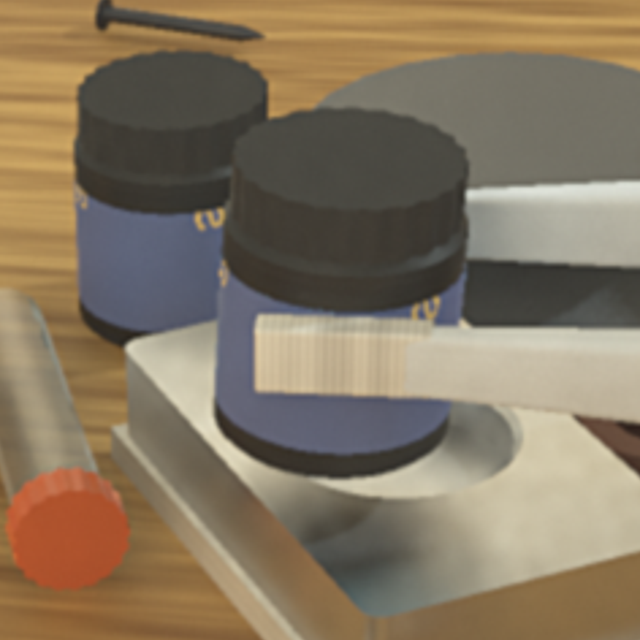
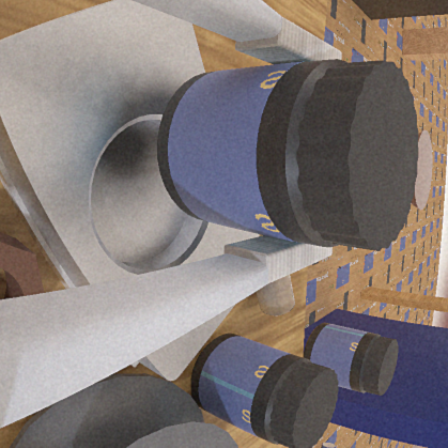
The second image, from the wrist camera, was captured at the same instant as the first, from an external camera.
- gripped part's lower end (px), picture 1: (329, 422)
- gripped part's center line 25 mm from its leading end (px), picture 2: (271, 150)
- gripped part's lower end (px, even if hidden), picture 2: (213, 146)
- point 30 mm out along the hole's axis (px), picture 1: (400, 310)

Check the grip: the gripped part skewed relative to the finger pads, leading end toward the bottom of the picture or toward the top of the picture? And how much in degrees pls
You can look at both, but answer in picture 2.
0°
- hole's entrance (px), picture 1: (396, 432)
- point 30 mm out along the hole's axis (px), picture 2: (224, 210)
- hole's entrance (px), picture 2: (158, 196)

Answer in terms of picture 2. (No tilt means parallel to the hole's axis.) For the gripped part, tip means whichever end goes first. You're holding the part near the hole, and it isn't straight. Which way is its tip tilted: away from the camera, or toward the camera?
away

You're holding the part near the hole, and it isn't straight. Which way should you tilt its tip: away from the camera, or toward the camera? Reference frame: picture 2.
toward
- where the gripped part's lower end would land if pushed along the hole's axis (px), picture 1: (328, 471)
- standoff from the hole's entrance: 12.1 mm

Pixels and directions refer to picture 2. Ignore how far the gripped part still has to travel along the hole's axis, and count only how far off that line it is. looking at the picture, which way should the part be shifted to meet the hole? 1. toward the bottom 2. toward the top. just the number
1

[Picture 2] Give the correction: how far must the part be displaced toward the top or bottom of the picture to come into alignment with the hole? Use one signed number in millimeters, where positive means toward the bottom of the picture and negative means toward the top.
+18.9 mm
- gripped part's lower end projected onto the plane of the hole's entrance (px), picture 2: (189, 144)
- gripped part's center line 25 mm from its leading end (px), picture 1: (337, 319)

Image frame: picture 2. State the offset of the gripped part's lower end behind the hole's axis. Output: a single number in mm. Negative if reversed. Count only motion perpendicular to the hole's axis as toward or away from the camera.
11.4

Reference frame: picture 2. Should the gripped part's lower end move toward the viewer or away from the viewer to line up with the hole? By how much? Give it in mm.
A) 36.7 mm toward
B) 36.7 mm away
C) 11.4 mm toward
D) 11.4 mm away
C
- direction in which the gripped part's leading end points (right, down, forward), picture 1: [0.03, 0.83, 0.56]

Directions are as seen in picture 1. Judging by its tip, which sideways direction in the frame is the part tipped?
Left
